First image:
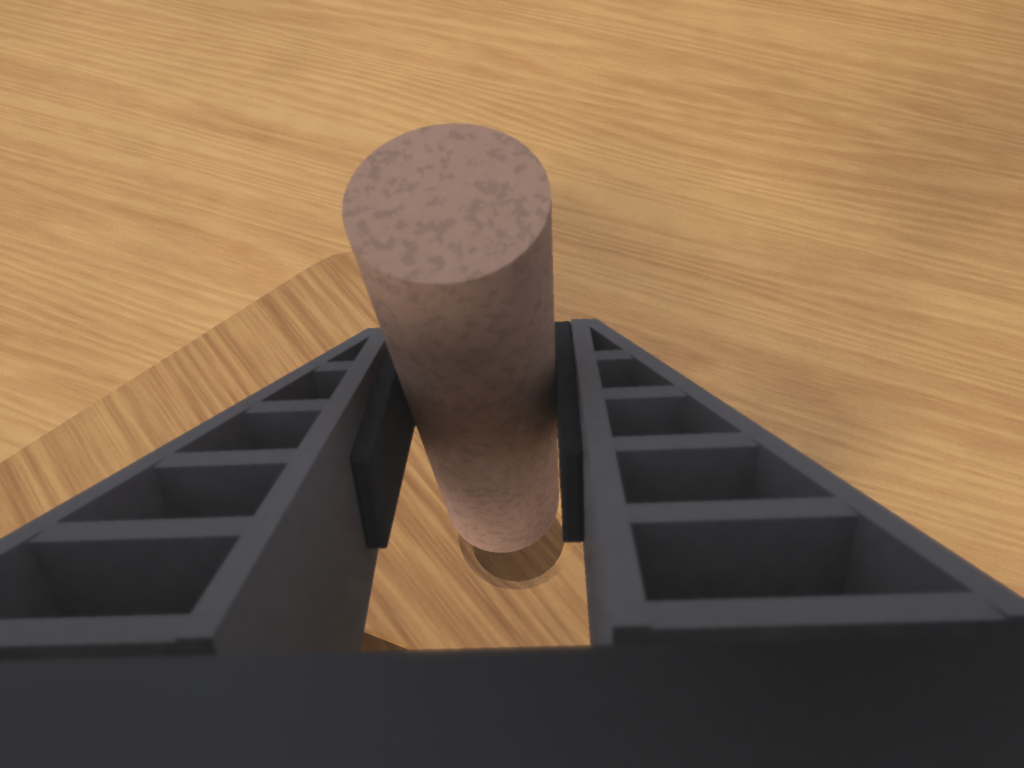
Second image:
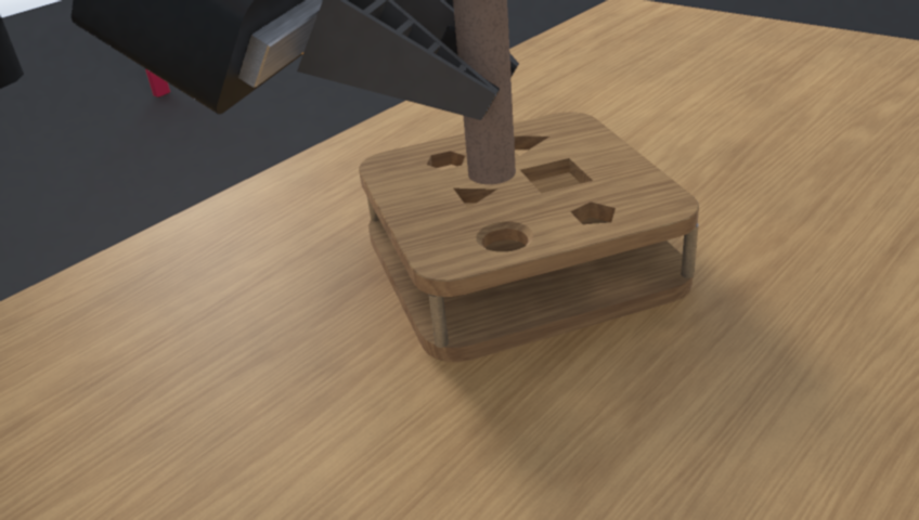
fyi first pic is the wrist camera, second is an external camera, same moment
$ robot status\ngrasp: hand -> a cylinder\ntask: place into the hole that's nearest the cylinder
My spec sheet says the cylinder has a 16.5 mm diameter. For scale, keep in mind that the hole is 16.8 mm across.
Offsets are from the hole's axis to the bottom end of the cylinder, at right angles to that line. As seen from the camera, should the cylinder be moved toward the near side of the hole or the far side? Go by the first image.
far
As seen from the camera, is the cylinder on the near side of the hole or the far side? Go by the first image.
near
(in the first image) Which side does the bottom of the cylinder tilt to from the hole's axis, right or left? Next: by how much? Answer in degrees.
0°
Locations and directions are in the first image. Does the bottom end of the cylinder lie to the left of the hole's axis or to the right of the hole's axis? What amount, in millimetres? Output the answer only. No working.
Left, 1 mm
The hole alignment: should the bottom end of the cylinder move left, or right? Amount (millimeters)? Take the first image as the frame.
Right, 1 mm
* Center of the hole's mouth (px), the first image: [517, 530]
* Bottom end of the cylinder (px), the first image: [502, 498]
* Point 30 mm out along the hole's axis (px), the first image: [505, 461]
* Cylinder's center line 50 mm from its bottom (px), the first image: [465, 302]
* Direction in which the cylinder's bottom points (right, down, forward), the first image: [0.05, 0.48, 0.87]
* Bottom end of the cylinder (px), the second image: [491, 173]
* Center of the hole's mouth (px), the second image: [504, 236]
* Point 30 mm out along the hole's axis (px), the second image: [500, 161]
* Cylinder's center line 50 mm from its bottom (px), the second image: [482, 31]
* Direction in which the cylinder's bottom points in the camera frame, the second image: [0.09, 0.83, 0.55]
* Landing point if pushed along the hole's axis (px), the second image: [496, 234]
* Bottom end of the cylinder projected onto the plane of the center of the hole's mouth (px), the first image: [512, 550]
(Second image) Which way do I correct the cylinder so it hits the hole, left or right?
right
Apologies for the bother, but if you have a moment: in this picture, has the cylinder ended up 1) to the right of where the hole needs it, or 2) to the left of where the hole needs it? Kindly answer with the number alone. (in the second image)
2
